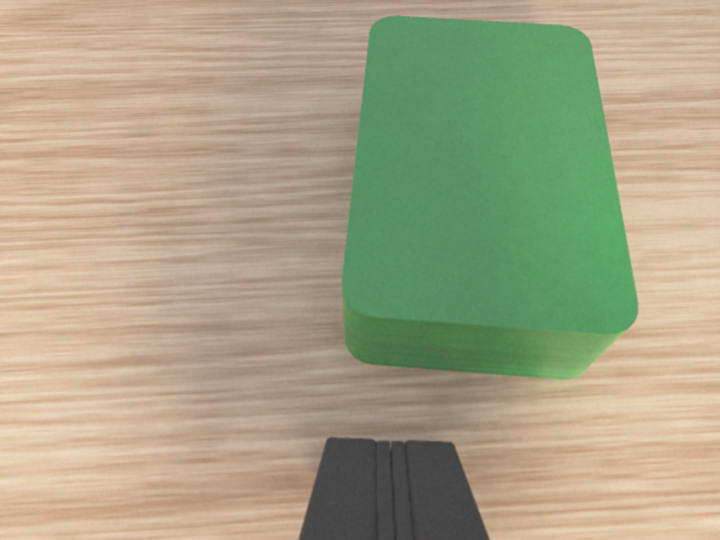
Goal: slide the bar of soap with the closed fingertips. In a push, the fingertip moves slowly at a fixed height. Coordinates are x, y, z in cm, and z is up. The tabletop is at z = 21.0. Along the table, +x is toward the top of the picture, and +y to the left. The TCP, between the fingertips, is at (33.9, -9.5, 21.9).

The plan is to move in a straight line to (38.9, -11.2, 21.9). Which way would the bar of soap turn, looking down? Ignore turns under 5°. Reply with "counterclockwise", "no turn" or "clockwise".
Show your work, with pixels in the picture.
The push goes from (388, 485) to (458, 245).
In the picture, it goes mostly up.
The center of mass is at (473, 182). Projected to the push's height, it's at (470, 192).
The push's line passes through the center of mass.
Pushing up, through the center of mass, slides it with almost no turn.
Answer: no turn
